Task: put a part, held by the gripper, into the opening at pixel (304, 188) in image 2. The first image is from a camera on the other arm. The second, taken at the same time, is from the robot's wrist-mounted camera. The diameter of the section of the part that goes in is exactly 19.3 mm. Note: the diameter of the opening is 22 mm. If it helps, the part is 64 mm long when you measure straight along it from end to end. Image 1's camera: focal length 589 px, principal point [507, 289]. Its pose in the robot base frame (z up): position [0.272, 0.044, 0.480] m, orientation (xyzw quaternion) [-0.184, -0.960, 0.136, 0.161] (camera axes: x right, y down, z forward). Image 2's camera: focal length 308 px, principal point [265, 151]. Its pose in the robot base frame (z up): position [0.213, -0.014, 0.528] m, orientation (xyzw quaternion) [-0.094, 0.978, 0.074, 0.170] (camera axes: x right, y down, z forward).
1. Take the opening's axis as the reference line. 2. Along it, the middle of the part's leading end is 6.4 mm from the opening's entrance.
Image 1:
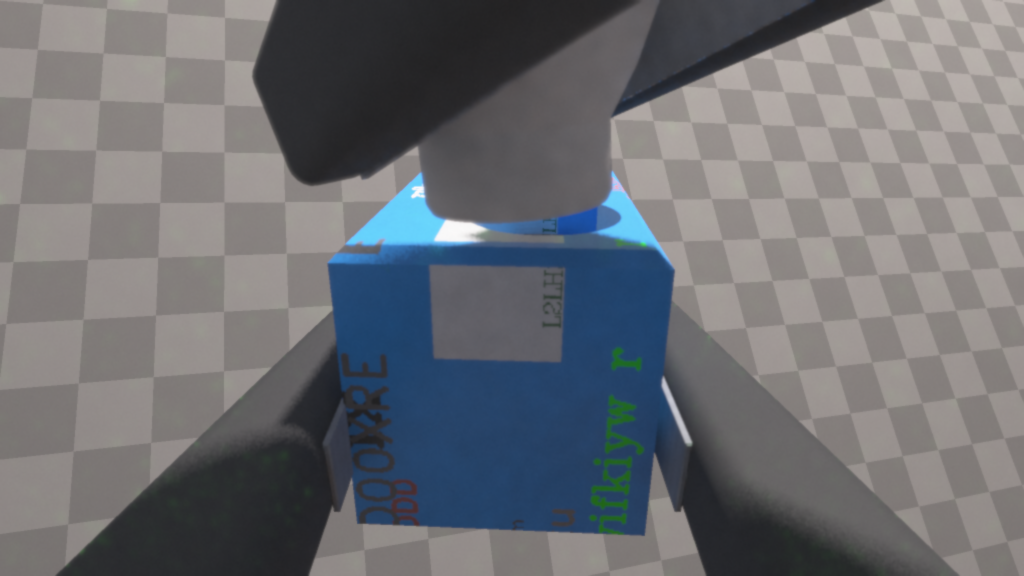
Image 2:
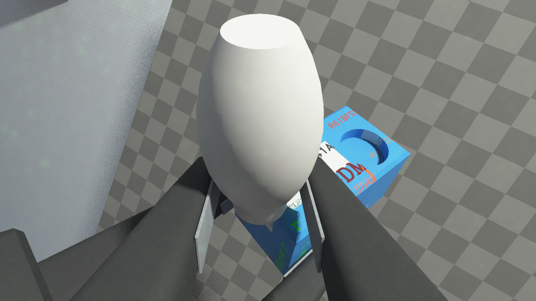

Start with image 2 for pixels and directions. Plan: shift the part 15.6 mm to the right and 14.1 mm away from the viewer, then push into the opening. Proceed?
No. Tilt the part's rear end 3.0 degrees to the right and 4.6 degrees toward the viewer, pivoting on its tip. Then make that move, and slide it straight in.
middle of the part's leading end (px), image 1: [519, 202]
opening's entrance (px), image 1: [542, 213]
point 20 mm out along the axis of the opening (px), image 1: [546, 61]
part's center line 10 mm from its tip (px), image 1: [511, 102]
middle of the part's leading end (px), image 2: [259, 202]
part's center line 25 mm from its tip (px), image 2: [260, 155]
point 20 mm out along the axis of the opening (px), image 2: [312, 157]
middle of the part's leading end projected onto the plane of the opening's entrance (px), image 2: [259, 211]
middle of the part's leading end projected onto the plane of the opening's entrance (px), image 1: [518, 260]
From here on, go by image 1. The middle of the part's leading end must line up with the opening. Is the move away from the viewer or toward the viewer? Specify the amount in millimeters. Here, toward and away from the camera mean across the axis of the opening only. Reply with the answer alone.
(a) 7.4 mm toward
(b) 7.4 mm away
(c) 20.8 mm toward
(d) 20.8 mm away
d
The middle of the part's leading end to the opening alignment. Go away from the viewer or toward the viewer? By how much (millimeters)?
20.8 mm away
